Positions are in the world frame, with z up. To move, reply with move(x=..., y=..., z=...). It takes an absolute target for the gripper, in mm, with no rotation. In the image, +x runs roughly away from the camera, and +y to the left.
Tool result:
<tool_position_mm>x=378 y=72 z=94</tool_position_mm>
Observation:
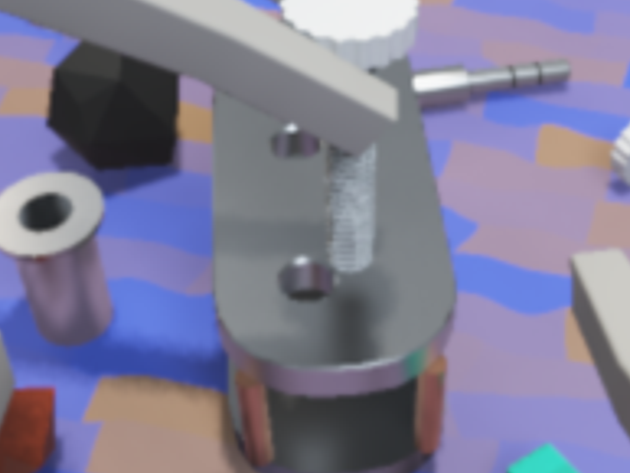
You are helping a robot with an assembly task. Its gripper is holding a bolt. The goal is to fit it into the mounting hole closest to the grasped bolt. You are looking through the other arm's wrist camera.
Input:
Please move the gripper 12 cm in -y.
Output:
move(x=378, y=-48, z=94)
